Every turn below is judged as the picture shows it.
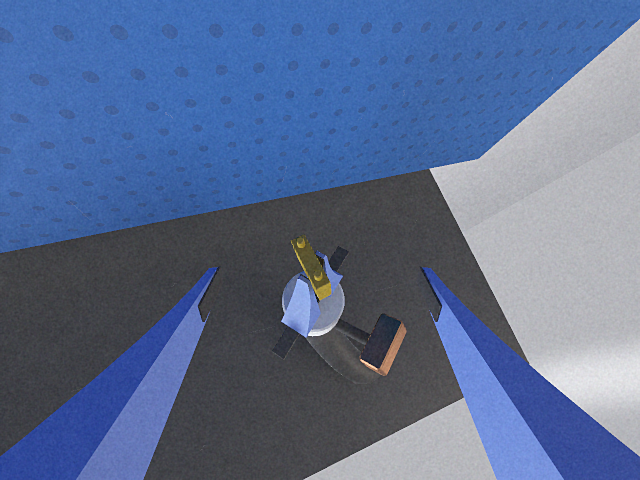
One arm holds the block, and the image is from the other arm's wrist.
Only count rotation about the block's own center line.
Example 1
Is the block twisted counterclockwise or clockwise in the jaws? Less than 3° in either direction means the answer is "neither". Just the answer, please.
clockwise
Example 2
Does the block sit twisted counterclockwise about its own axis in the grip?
no
